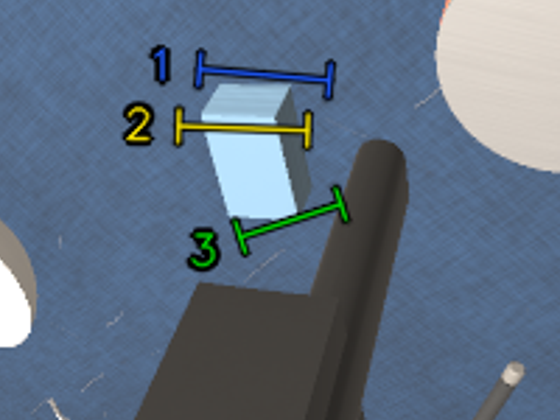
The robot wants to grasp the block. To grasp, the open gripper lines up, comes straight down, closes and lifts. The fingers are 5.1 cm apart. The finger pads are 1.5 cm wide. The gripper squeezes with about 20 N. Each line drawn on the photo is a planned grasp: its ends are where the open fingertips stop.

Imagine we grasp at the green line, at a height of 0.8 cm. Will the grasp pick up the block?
No
